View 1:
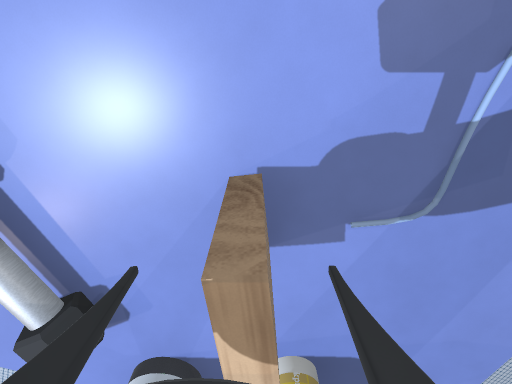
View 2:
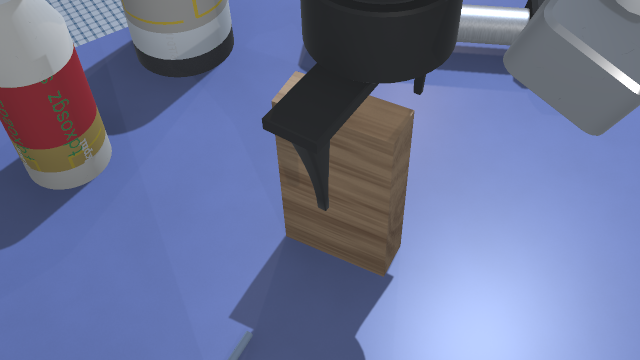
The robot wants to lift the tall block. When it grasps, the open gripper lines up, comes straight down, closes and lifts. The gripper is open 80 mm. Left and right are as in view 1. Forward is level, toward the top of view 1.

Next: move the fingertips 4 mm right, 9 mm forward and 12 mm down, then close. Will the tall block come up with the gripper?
Yes

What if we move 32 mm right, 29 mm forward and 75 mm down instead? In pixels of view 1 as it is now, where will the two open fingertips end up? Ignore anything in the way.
(228, 155) and (354, 155)
